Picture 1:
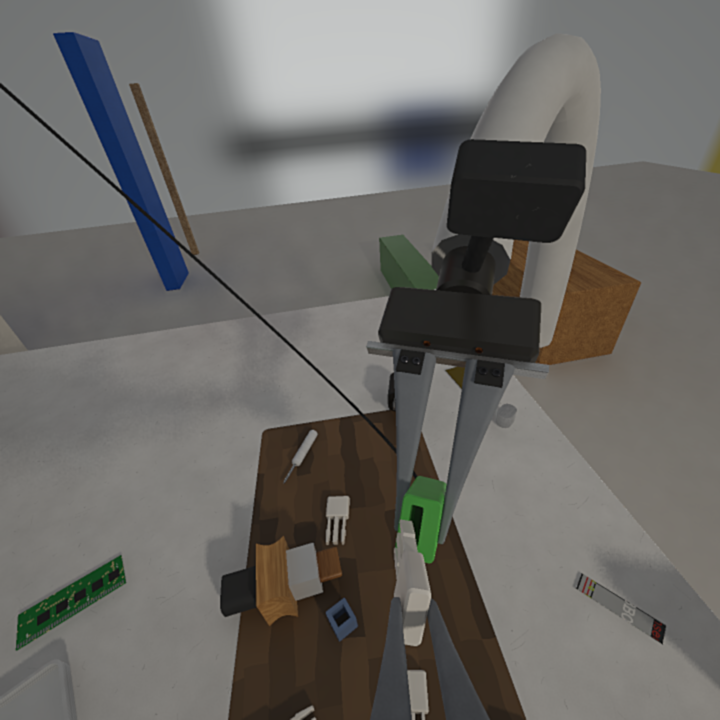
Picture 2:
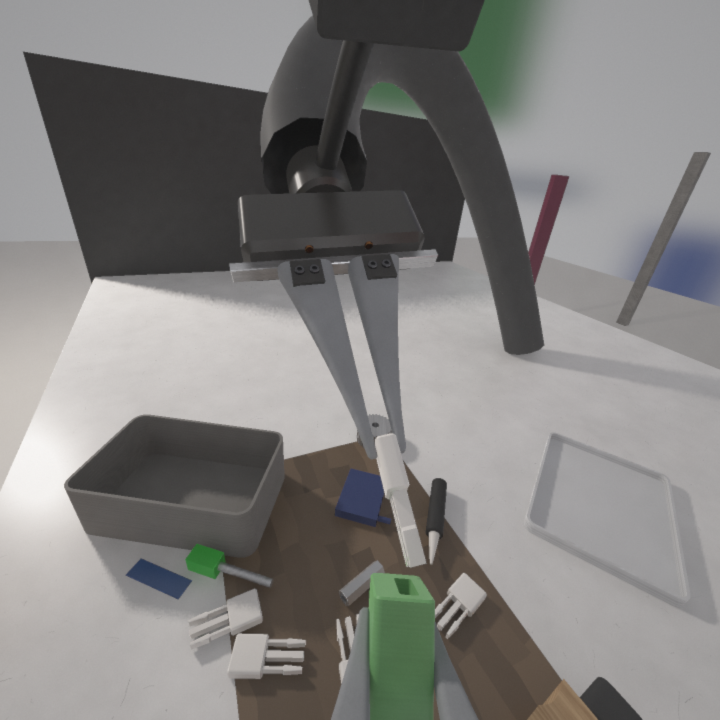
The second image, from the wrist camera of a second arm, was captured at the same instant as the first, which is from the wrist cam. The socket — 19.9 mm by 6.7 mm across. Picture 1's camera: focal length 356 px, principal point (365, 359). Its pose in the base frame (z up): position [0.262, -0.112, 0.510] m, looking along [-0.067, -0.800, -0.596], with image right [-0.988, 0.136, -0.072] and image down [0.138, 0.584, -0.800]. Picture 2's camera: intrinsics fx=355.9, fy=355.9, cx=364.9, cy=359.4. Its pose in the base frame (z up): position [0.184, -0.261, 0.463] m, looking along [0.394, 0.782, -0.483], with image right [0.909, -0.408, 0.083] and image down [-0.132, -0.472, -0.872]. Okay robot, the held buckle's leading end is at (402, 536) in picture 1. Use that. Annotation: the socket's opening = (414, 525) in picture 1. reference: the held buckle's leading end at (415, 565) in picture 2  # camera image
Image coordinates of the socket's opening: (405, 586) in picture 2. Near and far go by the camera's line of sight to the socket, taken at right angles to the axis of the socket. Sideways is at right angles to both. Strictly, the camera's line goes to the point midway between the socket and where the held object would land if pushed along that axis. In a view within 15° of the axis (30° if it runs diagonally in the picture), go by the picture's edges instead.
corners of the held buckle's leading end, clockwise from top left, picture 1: (400, 519), (412, 521), (405, 553), (393, 550)
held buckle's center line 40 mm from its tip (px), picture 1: (411, 600)
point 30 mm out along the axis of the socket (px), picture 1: (404, 548)
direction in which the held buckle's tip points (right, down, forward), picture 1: [0.02, -0.13, 0.99]
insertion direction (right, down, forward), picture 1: [0.27, 0.12, 0.96]
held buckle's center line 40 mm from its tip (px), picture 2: (389, 460)
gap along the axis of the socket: 6.0 mm
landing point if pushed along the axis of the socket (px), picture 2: (415, 583)
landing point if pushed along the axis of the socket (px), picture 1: (404, 532)

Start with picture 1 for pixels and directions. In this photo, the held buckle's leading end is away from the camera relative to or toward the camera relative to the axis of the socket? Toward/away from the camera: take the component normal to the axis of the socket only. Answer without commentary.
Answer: away

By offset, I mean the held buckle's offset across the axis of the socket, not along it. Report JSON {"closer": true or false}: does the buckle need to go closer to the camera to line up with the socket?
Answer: {"closer": true}

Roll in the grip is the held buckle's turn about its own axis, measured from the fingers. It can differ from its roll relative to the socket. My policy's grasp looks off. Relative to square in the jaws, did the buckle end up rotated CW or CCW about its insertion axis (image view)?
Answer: CW

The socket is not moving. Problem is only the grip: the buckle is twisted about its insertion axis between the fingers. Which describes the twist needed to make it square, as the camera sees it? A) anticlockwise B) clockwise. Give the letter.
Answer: A

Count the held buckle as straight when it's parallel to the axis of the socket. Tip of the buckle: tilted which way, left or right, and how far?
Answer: 19° to the left

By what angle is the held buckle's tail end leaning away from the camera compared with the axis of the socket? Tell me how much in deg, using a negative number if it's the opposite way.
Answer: 8
